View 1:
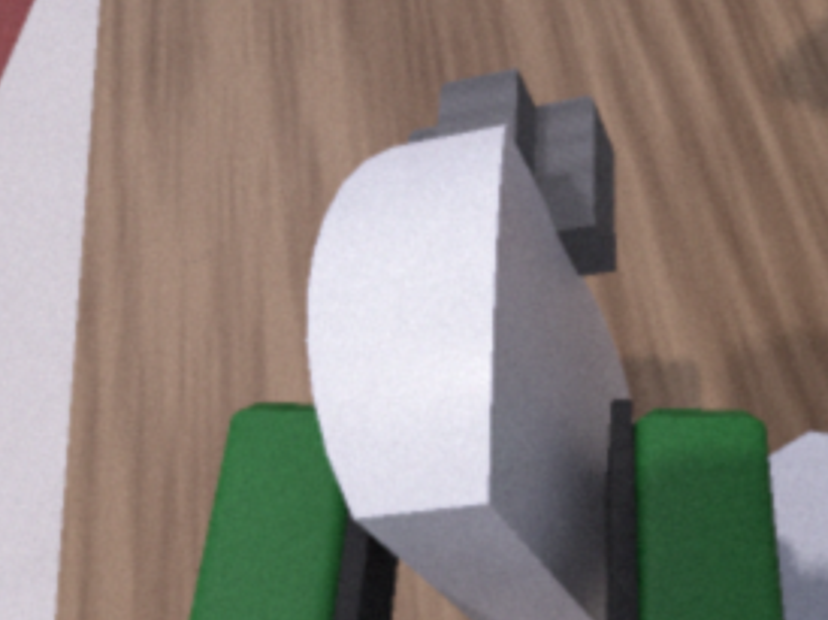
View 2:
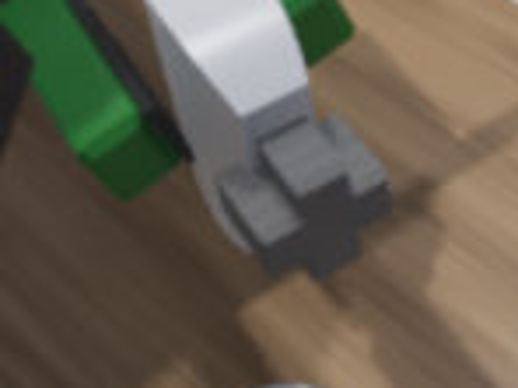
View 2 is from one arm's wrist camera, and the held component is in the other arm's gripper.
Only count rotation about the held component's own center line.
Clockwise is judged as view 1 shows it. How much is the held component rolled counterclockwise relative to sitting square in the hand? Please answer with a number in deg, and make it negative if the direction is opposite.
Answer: 17
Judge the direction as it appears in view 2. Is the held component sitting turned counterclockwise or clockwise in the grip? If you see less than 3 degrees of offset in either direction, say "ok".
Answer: clockwise
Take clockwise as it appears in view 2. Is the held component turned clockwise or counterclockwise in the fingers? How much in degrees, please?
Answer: clockwise, 17 degrees
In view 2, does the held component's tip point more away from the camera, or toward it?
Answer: toward
